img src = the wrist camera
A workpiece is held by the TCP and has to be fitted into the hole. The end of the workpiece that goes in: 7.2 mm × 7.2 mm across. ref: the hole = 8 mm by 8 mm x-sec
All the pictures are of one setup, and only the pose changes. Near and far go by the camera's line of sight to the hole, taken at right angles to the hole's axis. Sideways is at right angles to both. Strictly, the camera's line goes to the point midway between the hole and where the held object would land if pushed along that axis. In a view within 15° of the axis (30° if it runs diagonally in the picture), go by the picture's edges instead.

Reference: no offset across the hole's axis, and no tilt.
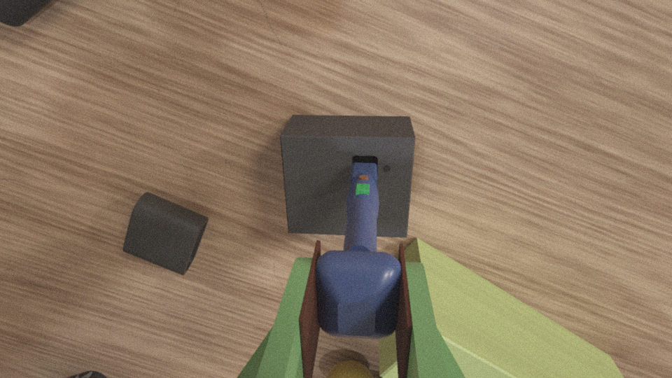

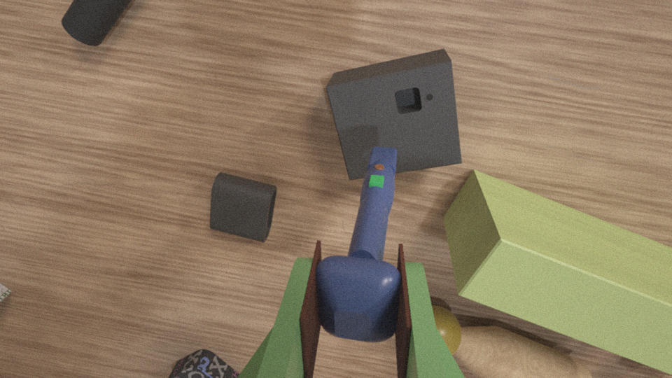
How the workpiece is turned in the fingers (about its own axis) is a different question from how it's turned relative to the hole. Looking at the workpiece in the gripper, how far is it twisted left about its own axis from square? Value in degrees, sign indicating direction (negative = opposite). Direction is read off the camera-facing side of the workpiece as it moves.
0
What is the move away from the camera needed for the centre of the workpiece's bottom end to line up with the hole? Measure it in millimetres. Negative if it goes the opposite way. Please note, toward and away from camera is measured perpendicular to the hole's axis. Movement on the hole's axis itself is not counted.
-9.2
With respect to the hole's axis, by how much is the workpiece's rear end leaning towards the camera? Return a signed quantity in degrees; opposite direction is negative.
-5
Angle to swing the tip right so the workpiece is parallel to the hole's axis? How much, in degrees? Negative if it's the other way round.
-4
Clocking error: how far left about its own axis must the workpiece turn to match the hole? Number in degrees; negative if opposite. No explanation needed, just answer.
+13
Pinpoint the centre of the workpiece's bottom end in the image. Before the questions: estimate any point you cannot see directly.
(384, 155)
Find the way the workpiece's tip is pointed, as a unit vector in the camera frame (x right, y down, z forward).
[0.19, -0.56, 0.81]
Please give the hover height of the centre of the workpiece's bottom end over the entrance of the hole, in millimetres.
22.2

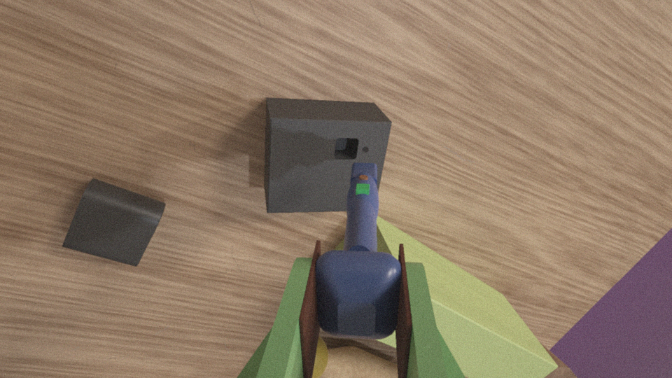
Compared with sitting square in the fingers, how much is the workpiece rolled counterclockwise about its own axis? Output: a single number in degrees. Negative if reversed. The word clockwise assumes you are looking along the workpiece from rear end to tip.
0
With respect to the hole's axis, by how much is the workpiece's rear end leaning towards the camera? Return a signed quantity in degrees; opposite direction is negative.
+11
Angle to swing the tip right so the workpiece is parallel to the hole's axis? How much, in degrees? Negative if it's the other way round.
-14
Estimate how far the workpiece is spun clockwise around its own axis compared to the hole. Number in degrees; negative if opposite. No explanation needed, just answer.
-7
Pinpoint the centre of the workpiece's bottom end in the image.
(364, 171)
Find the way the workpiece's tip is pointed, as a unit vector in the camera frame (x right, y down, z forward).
[0.09, -0.46, 0.89]
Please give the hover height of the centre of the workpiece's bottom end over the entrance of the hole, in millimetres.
17.1

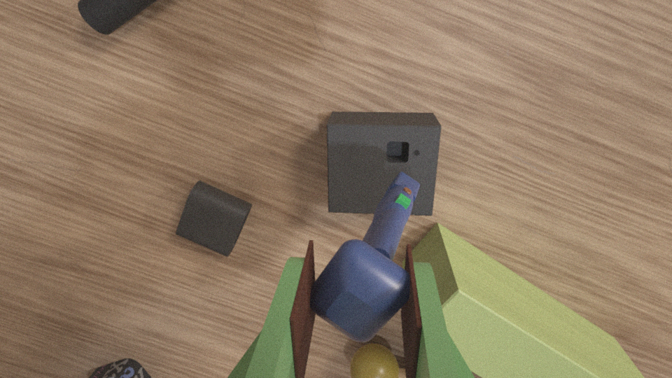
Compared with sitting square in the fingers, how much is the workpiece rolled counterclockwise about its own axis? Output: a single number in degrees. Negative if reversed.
-30
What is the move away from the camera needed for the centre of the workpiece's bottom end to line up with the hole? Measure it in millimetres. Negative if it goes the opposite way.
-1.2
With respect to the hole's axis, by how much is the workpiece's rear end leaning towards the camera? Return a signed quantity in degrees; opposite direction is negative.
+3
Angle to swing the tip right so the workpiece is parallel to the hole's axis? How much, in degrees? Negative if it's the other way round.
-13
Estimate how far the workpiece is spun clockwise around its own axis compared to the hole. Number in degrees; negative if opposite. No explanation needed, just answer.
+30
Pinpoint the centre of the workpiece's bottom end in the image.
(404, 184)
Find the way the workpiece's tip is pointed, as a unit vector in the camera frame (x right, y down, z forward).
[0.32, -0.37, 0.87]
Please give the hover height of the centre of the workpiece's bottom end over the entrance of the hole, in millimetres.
26.9
